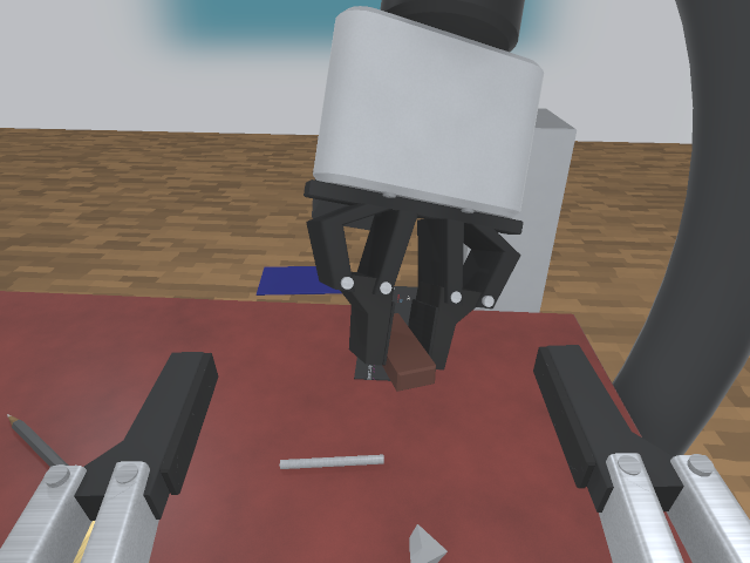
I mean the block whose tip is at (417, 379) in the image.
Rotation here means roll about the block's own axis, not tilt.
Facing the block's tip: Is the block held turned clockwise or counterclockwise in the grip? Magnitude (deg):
15.1° counterclockwise
